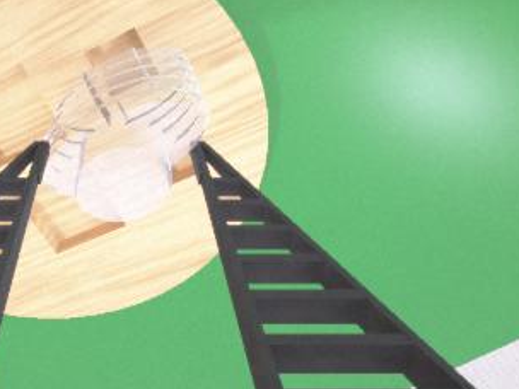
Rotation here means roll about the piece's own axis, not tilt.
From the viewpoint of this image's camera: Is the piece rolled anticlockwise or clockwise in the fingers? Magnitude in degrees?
Anticlockwise, 27 degrees
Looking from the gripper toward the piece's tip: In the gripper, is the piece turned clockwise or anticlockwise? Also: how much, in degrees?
Anticlockwise, 27 degrees
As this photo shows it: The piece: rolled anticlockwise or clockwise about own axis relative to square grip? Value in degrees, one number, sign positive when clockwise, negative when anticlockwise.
-27
